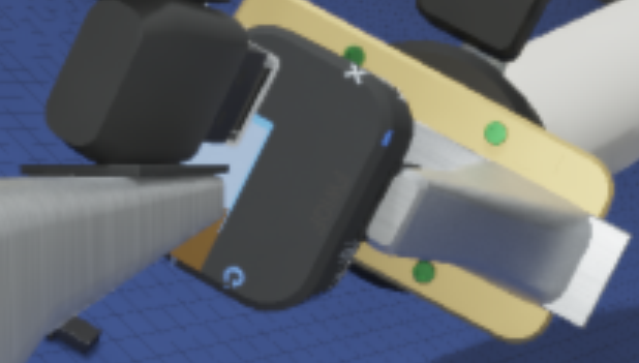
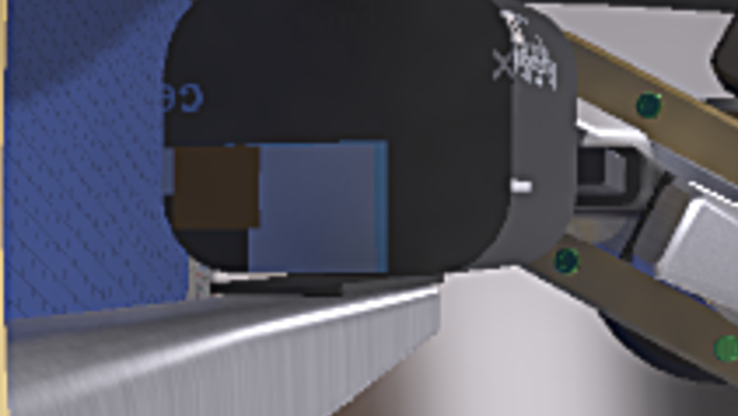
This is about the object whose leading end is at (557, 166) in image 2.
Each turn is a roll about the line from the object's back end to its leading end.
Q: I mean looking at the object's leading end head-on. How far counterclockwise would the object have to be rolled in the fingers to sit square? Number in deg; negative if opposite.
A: -28
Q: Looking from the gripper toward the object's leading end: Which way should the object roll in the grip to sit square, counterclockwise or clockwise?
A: Counterclockwise
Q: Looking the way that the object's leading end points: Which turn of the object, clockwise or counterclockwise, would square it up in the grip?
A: Counterclockwise
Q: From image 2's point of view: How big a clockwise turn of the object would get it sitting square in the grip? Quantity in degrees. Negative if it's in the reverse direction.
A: 28
